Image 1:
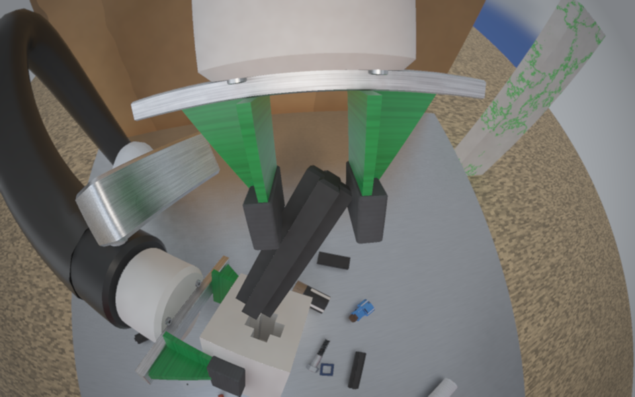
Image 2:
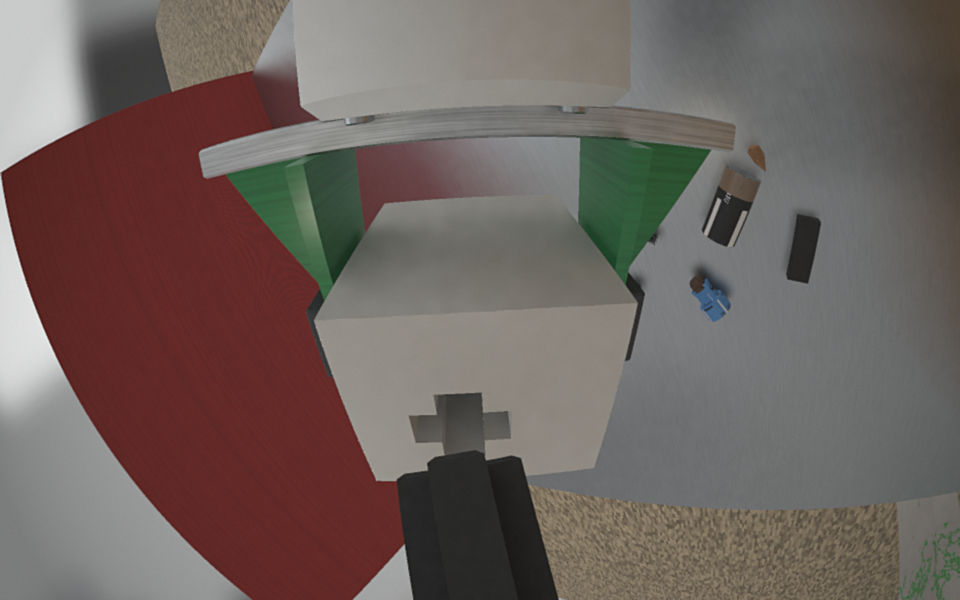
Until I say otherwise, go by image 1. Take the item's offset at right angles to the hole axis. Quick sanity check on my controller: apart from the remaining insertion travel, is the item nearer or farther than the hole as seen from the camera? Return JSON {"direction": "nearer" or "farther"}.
{"direction": "farther"}
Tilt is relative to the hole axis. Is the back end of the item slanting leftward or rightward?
It slants rightward.
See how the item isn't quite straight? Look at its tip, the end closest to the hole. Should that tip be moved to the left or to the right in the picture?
Right
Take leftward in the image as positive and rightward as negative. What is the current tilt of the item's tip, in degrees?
17°
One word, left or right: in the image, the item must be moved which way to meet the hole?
right
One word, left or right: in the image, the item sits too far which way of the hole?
left
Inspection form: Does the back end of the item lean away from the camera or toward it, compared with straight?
The back end leans 4° away from the camera.
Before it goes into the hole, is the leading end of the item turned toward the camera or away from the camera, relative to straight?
toward
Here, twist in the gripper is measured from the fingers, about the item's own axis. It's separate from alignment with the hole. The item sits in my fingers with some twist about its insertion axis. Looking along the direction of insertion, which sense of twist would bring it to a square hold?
Counterclockwise
